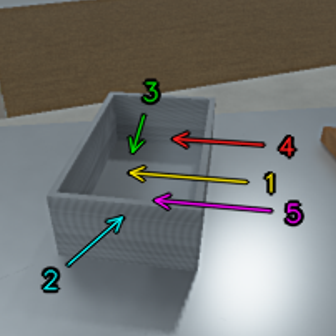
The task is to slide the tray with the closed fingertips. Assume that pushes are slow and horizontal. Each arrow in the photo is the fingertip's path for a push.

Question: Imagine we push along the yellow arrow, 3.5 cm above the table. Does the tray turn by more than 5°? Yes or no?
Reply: Yes
